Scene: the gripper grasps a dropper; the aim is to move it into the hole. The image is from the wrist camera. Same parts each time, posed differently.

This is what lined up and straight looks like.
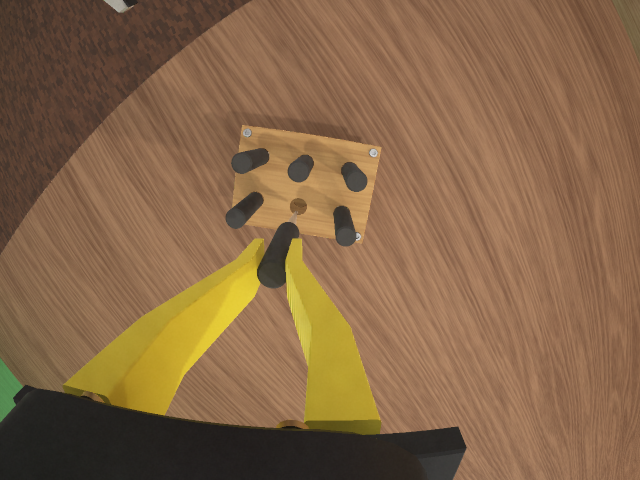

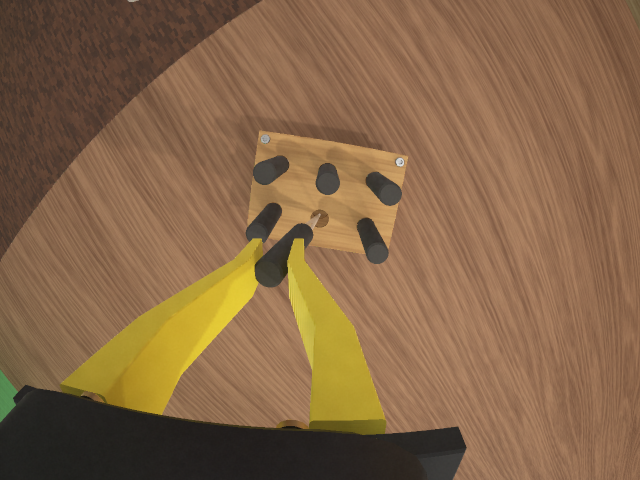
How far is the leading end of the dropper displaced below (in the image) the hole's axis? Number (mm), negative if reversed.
-3.5
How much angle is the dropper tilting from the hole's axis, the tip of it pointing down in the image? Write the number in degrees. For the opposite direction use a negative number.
0
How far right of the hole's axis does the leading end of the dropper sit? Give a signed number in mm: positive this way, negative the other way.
0.1
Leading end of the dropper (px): (319, 214)

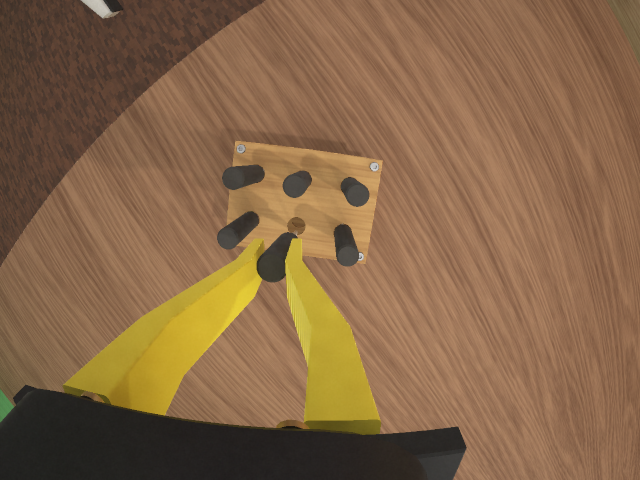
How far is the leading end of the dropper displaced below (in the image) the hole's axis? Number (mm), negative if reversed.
3.9
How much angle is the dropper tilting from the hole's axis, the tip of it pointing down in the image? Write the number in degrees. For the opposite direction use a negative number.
5
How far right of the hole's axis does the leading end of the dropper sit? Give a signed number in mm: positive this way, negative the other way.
0.0
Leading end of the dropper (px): (296, 231)
